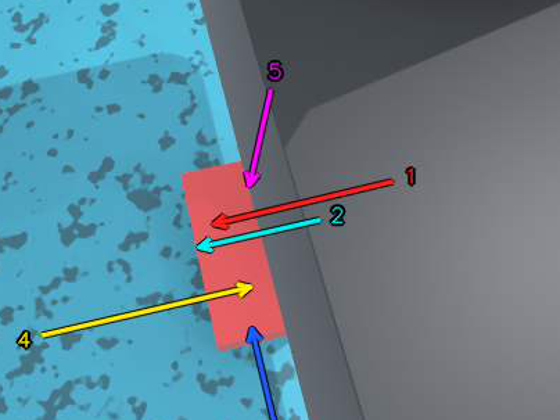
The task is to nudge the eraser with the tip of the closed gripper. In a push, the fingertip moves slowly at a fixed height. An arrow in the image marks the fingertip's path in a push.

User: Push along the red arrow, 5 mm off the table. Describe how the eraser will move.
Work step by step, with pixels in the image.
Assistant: The push goes from (391, 181) to (214, 224).
In the image, it goes mostly left.
The center of mass is at (233, 252).
The push's line passes above the center of mass.
Pushing left, above the center of mass, turns it counterclockwise.
Answer: It slides, and turns counterclockwise by about 40° (seen from above).
